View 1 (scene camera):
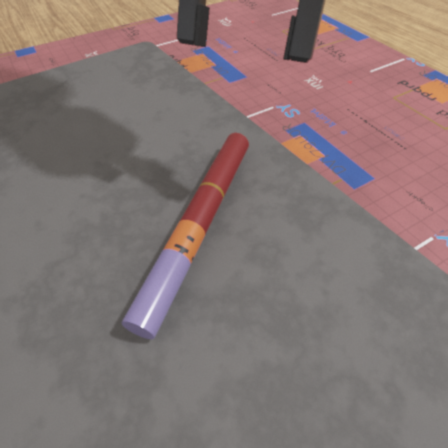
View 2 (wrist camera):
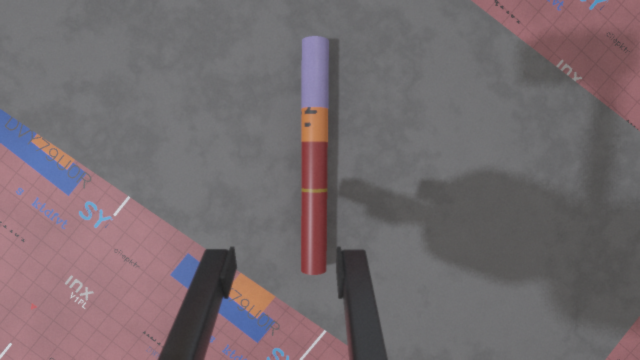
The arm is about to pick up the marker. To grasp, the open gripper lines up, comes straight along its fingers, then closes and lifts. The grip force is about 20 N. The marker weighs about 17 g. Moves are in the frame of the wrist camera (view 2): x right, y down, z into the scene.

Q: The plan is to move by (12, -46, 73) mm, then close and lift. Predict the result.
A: It's held firmly, and lifts cleanly.

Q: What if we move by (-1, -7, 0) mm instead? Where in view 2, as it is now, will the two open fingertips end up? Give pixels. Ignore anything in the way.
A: (233, 238) and (333, 238)

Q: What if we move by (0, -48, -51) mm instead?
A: (180, 100) and (346, 102)

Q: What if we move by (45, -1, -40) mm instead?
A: (367, 286) and (510, 287)

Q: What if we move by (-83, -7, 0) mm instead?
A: (21, 238) and (123, 239)

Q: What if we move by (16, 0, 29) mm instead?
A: (284, 242) and (366, 242)

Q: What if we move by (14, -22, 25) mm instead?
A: (280, 196) and (364, 197)

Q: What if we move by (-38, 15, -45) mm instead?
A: (40, 356) and (195, 356)
